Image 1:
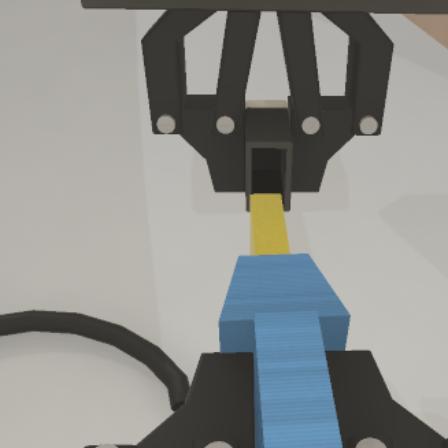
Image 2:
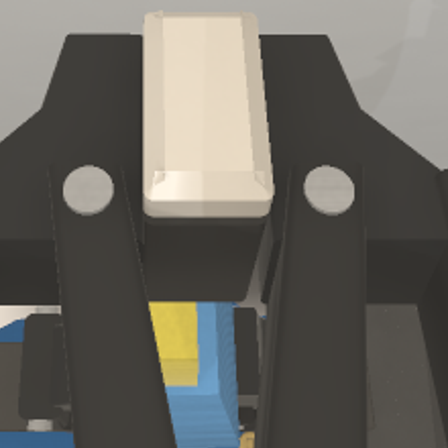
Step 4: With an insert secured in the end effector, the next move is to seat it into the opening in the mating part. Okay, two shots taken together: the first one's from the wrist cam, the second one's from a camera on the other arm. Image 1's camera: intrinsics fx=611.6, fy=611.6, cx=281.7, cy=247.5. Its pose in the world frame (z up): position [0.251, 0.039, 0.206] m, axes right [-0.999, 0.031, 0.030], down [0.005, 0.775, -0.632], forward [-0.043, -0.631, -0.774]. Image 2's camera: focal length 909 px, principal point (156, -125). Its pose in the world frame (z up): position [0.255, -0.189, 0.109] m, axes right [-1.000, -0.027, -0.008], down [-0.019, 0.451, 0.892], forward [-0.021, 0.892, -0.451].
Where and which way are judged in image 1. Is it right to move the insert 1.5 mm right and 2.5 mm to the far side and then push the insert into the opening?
No. Tilt the insert's tail end 2° left and 6° to the near side, pivoting on its tip. Then make that move, and guide it straight in.
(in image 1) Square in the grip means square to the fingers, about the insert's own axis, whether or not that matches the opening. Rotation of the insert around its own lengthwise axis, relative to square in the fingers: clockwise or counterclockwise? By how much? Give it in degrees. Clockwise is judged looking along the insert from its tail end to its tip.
0°
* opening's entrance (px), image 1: (268, 178)
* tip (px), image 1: (264, 220)
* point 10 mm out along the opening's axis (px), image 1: (269, 198)
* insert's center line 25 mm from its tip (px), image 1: (273, 300)
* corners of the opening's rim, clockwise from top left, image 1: (251, 148), (286, 148), (284, 207), (251, 207)
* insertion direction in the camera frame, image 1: [-0.05, -0.57, 0.82]
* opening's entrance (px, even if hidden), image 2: (191, 214)
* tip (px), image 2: (172, 300)
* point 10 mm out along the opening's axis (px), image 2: (188, 246)
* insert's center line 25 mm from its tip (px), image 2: (174, 335)
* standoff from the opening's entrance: 23.4 mm
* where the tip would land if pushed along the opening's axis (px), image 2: (178, 234)
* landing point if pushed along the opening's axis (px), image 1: (262, 170)
